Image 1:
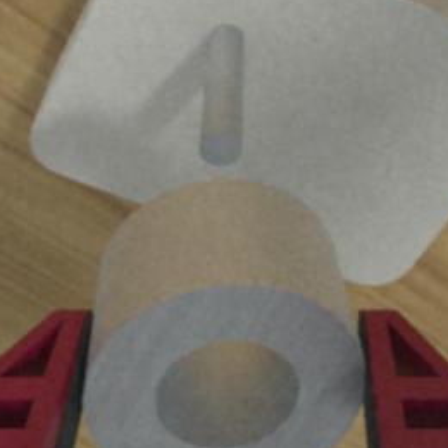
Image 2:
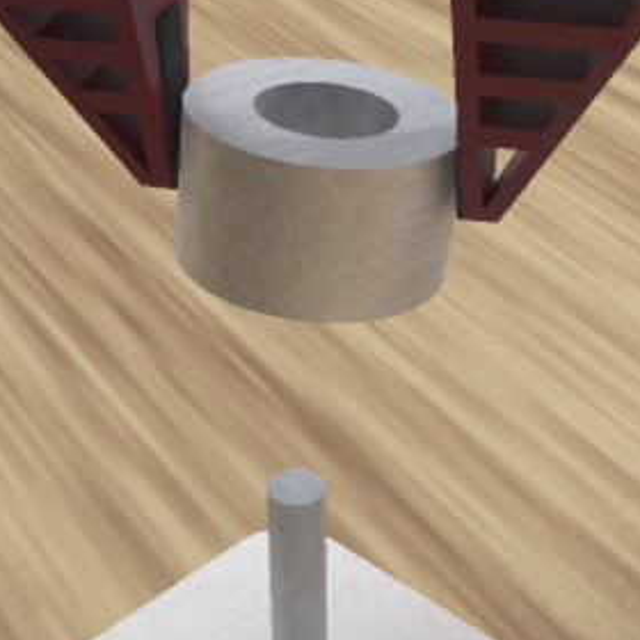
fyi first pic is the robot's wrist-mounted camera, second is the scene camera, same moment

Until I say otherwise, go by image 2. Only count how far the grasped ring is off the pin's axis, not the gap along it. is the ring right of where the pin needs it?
yes
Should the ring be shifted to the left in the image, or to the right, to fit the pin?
It should be shifted to the left.
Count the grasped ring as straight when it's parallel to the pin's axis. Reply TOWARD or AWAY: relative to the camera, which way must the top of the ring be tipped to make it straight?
TOWARD
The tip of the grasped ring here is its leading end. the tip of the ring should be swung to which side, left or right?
right
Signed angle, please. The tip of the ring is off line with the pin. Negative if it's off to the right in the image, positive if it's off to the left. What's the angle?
6°
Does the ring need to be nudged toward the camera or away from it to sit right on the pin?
Toward it
